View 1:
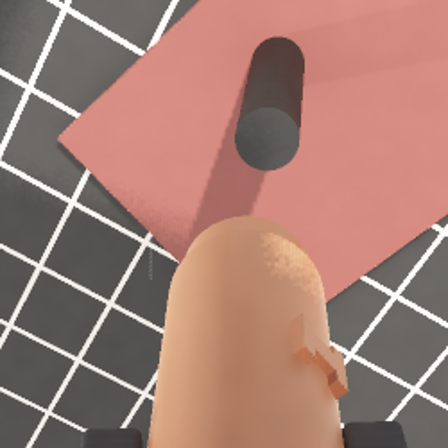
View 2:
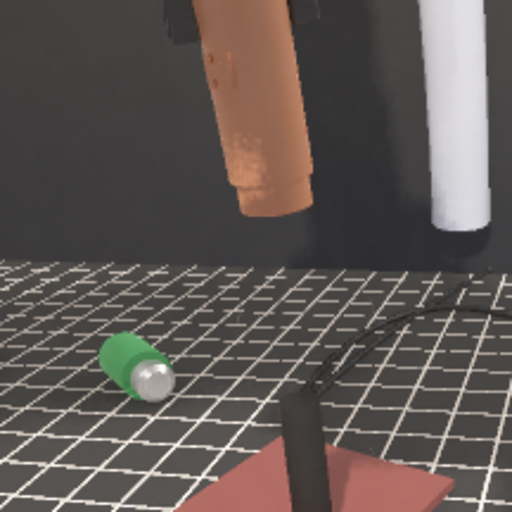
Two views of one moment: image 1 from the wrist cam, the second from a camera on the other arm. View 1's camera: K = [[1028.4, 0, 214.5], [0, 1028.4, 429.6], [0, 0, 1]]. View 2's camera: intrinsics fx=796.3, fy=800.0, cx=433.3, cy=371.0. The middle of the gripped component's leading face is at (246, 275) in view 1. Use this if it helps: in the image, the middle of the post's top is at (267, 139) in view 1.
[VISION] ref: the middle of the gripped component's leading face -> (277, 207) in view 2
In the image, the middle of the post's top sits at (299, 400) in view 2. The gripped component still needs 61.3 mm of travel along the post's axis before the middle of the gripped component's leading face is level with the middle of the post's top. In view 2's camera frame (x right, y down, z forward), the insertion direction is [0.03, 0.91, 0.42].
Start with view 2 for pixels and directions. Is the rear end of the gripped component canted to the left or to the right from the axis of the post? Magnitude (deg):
3° left
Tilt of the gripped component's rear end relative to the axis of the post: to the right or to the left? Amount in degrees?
3° left
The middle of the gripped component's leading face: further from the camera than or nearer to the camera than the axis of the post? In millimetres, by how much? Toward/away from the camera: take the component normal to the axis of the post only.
0.4 mm further
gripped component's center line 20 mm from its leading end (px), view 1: (246, 338)
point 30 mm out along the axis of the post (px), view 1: (259, 196)
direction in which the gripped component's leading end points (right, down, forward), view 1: [0.03, -0.57, 0.82]
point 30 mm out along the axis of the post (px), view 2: (288, 311)
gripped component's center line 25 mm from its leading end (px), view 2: (260, 116)
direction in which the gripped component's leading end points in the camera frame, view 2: [0.09, 0.89, 0.44]
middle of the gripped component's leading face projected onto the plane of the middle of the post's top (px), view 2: (299, 399)
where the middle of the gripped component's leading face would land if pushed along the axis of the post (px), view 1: (265, 141)
